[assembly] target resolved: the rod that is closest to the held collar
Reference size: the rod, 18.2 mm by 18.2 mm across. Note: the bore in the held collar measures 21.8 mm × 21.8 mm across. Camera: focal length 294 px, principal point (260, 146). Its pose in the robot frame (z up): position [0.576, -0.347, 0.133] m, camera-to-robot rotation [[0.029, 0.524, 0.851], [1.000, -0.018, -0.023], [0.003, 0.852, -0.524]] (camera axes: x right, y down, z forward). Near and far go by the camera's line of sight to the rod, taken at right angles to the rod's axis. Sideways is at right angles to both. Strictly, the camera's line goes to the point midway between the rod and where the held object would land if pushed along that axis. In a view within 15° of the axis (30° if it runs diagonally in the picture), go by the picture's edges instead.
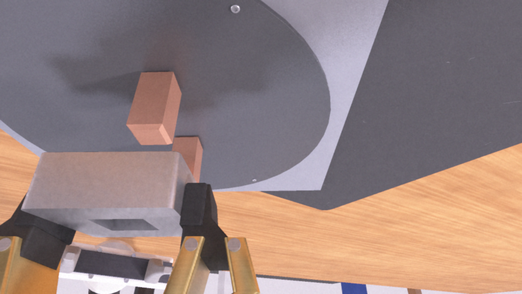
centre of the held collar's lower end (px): (135, 177)
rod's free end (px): (149, 137)
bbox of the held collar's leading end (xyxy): [38, 150, 203, 195]
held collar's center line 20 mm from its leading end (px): (127, 220)
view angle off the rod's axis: 59 degrees
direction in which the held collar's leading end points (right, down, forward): [-0.01, -0.89, 0.46]
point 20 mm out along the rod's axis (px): (141, 171)
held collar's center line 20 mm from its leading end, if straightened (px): (125, 219)
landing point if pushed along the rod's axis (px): (147, 130)
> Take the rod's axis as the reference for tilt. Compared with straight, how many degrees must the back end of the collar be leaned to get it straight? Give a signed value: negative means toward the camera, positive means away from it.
-4°
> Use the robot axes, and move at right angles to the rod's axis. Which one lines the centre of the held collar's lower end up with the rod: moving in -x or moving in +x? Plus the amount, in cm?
+x, 0.6 cm
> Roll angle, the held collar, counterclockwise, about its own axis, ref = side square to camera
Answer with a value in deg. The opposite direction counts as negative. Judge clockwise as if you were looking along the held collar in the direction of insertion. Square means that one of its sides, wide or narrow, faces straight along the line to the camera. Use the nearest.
+24
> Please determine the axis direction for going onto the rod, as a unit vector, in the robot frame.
[0.00, 0.00, -1.00]
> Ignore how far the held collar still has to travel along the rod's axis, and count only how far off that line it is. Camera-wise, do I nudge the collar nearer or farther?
farther
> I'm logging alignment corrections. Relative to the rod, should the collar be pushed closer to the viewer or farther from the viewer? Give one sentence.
It should be pushed farther from the viewer.
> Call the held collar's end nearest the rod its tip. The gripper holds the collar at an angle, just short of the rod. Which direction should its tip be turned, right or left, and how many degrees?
Right, 2 degrees
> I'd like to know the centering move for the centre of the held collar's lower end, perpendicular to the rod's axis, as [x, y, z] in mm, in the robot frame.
[6.3, -0.9, 0.0]
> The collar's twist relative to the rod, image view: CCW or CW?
CW
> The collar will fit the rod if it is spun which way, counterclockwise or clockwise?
counterclockwise
